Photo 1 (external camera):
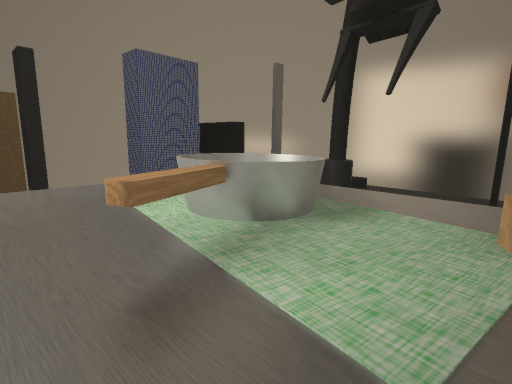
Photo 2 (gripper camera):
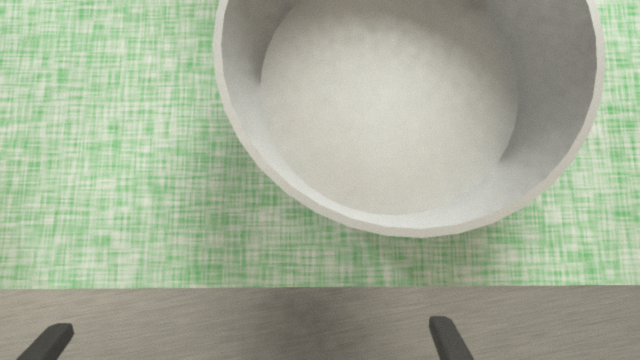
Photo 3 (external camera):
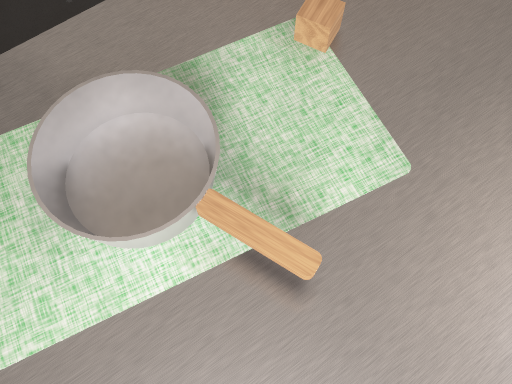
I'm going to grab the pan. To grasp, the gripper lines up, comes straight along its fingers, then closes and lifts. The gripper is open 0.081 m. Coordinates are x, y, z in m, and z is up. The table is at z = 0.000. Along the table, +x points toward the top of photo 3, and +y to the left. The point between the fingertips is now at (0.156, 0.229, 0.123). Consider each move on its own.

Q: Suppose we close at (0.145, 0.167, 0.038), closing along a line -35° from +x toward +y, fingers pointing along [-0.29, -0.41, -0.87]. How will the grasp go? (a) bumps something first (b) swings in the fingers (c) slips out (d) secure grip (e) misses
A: a

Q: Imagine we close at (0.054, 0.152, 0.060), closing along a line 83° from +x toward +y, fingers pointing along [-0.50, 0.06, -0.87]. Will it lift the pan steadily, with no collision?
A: No

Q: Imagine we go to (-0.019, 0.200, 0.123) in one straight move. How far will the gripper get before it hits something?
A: All the way
